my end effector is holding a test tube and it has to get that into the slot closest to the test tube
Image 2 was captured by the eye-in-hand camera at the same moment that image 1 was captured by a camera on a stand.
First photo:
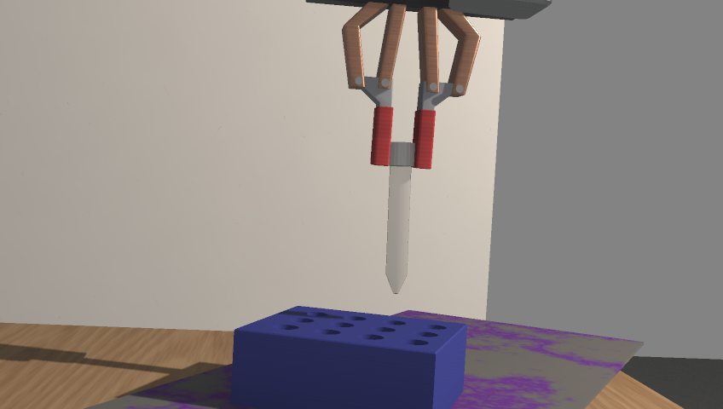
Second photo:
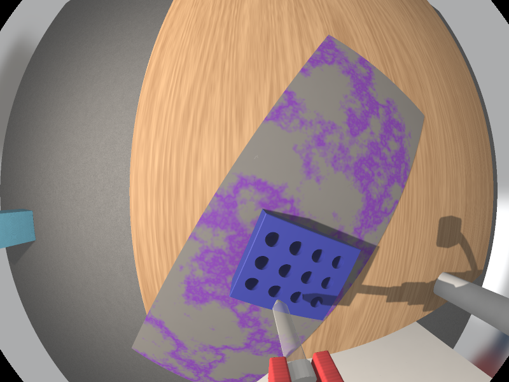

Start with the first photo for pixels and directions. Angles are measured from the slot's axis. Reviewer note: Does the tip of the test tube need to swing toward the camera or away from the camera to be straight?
The tip needs to swing 2° away from the camera.

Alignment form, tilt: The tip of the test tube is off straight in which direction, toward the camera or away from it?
The tip is off straight by 2° toward the camera.
